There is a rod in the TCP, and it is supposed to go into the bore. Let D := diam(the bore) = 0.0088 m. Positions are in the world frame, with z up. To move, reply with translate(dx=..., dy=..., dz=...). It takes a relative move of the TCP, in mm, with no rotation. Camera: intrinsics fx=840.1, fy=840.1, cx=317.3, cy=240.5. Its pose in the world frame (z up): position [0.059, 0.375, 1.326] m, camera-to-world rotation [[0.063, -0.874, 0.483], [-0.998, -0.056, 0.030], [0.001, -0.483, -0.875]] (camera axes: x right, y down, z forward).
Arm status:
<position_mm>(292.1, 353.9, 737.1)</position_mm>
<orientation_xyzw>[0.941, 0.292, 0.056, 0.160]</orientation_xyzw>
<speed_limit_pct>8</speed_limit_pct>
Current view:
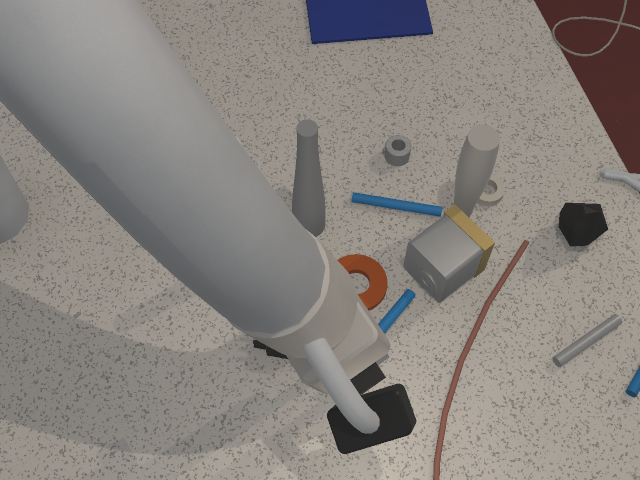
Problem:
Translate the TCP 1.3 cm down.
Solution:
translate(dx=0.0, dy=0.0, dz=-13.0)
